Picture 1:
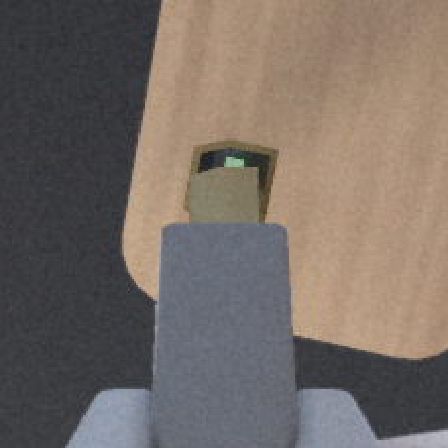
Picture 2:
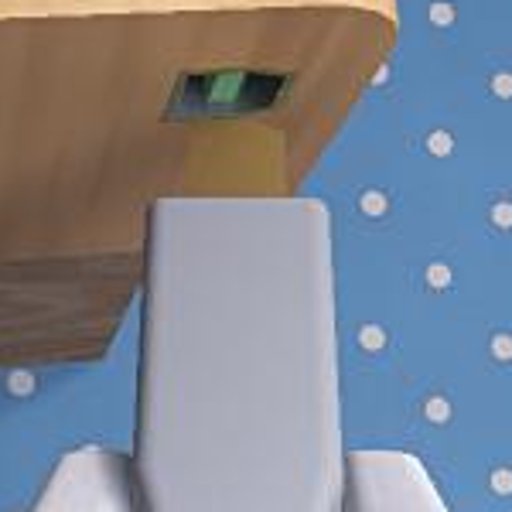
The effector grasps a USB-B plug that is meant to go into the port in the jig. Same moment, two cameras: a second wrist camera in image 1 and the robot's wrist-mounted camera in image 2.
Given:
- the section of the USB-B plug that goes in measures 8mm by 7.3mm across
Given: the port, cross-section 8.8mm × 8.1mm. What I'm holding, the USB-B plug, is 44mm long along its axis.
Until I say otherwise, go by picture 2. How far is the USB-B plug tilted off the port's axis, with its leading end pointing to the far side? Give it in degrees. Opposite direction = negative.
34
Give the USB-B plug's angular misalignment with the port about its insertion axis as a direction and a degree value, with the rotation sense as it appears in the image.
anticlockwise 9 deg
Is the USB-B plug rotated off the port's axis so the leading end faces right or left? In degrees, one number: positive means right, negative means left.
5
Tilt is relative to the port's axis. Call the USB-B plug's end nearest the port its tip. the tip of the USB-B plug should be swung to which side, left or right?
left
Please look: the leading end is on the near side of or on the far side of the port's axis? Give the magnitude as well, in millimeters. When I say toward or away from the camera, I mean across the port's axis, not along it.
0.6 mm to the near side
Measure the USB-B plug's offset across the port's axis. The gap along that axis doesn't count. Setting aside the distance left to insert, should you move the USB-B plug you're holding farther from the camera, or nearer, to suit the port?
Farther
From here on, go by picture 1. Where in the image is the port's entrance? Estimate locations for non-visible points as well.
(229,186)
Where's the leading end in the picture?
(224,195)
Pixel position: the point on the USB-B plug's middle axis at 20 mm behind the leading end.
(224,319)
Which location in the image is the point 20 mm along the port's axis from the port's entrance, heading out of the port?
(204,199)
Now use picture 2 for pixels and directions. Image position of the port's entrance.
(229,94)
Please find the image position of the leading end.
(237,159)
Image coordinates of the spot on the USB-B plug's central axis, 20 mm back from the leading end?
(237,335)
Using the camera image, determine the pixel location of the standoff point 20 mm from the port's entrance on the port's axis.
(262,341)
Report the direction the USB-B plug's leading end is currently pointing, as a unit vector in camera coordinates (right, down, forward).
[0.00, -0.79, 0.62]
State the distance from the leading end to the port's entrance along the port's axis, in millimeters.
5.6
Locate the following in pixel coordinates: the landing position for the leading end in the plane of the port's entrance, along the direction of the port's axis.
(228,91)
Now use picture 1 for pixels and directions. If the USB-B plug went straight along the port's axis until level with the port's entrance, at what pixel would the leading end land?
(230,192)
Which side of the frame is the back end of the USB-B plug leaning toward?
Right
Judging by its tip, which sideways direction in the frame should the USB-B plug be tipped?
Right
